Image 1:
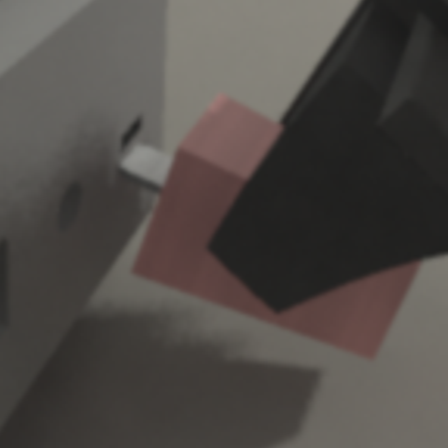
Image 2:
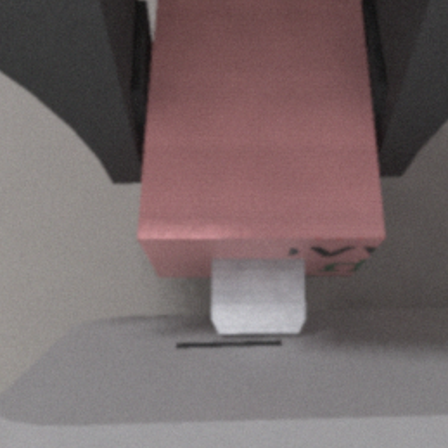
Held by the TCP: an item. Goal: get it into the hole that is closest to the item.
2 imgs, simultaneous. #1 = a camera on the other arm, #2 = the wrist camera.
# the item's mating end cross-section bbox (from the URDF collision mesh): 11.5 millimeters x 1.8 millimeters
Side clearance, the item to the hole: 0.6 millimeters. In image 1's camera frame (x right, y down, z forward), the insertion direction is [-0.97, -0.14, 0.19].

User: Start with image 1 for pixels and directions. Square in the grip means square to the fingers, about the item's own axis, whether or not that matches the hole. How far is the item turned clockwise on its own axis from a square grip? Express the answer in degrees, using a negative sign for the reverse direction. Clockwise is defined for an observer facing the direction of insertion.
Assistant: 0
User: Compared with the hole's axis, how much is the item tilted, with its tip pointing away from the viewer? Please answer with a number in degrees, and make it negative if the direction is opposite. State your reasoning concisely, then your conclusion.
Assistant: If it were straight, the item would be seen about 75° from end-on
It's seen about 81° from end-on
Its tail end leans 81 - 75 = 6° away from the viewer, so its tip points toward the viewer
Final answer: -6
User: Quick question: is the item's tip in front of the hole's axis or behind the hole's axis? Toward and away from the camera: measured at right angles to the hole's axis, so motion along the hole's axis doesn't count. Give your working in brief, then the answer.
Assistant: Image 1: tip at (127, 158), hole at (131, 132)
Image 2: tip at (258, 333), hole at (229, 344)
Let g be the gap along the axis, d the offset away from image 1's camera, and s the offset downward in image 1
s ≈ 4.5 mm
In image 1 it looks -0.1 mm out along the axis: 0.97 g + 0.26 d = -0.1
In image 2 it looks 3.7 mm across the axis (right is positive): -0.92 d + 0.4 s = 3.7
Solving: g = 0.5 mm, d = -2.1 mm
Final answer: in front
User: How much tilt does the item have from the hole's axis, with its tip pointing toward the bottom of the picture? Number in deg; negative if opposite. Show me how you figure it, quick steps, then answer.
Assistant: Tip at (127, 158)
50 mm back along its center line: (393, 277)
If it were straight, that would be at (417, 197)
The difference has a component of 83.8 px toward the bottom of the picture
At about 5.96 px/mm, that's 83.8 / 5.96 = 14.1 mm
Its tail end leans asin(14.1 / 50) = 16° that way, so its tip points toward the top of the picture
Final answer: -16
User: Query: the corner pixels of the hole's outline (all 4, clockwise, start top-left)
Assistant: (141, 112), (141, 128), (120, 154), (120, 137)
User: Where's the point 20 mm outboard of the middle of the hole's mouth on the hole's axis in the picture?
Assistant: (243, 147)
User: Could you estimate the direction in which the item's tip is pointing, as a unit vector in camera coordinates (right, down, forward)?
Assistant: [-0.91, -0.41, 0.08]
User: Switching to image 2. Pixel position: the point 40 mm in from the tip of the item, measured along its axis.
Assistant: (256, 28)
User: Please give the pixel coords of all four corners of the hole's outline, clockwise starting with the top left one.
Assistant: (176, 343), (281, 340), (282, 345), (175, 348)
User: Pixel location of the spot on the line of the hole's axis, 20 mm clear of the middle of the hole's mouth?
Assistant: (224, 175)
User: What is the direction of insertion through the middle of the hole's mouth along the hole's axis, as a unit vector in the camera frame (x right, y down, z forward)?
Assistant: [0.03, 0.98, 0.18]
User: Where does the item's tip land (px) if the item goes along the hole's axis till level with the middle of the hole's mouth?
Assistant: (258, 337)
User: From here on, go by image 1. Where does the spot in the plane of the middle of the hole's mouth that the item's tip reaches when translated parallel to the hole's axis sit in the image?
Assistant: (124, 158)
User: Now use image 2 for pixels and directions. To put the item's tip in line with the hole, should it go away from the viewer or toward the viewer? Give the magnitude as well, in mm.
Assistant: toward, 3.4 mm
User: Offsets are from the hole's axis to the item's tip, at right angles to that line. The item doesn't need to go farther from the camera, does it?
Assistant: No, it doesn't.
